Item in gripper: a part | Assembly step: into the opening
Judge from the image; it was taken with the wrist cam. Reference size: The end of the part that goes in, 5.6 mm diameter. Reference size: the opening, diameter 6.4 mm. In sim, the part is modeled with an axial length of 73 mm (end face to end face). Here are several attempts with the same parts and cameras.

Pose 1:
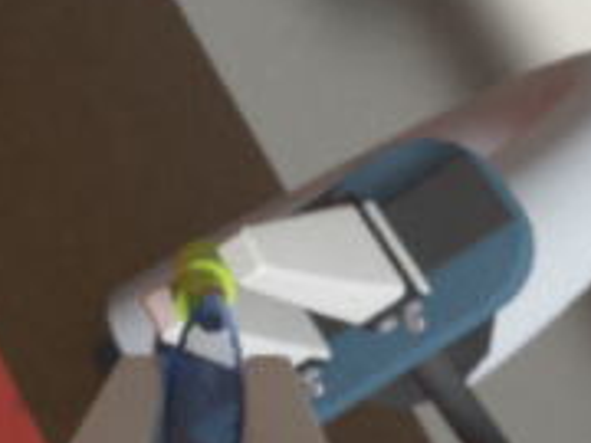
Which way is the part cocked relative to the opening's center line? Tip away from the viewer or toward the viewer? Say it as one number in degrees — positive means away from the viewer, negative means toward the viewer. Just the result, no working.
0
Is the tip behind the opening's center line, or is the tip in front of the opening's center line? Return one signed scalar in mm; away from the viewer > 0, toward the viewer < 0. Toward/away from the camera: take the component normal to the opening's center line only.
-1.6

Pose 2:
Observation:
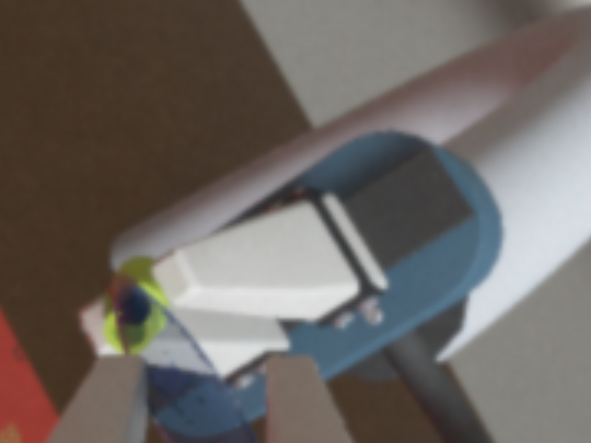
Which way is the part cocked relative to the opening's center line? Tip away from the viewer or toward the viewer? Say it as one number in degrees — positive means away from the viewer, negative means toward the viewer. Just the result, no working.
7
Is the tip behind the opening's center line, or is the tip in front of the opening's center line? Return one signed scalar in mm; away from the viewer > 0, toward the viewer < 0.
-8.7
